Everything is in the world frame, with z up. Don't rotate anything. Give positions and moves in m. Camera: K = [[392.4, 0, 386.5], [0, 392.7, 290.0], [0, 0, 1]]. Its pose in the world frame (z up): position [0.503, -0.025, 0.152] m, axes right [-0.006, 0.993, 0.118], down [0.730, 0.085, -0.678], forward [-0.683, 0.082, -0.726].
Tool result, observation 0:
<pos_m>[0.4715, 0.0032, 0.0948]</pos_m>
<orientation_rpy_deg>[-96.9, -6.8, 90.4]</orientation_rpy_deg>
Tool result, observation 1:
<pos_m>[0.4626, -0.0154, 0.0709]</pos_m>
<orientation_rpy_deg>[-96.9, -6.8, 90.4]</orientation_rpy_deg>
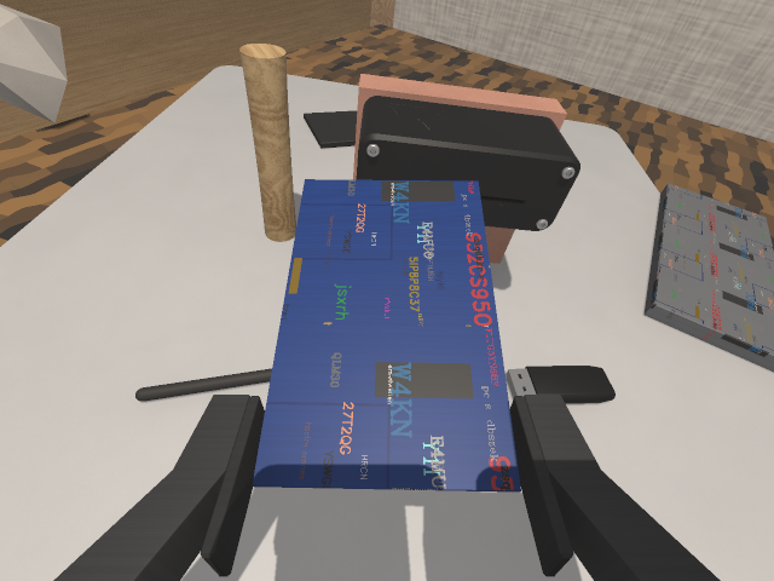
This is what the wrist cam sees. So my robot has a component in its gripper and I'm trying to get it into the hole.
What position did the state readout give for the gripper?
[0.4626, -0.0154, 0.0709]
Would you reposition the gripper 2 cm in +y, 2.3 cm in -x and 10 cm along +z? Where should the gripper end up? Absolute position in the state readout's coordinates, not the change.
[0.4396, 0.0046, 0.1709]
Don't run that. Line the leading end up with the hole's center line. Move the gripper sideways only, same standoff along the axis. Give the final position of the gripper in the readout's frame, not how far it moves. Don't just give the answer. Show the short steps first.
Now at [0.4626, -0.0154, 0.0709]
Move by [0.0000, 0.0304, -0.0202]
x: 0.4626 + 0.0000 = 0.4626
y: -0.0154 + 0.0304 = 0.0150
z: 0.0709 - 0.0202 = 0.0507
Final answer: [0.4626, 0.0150, 0.0507]
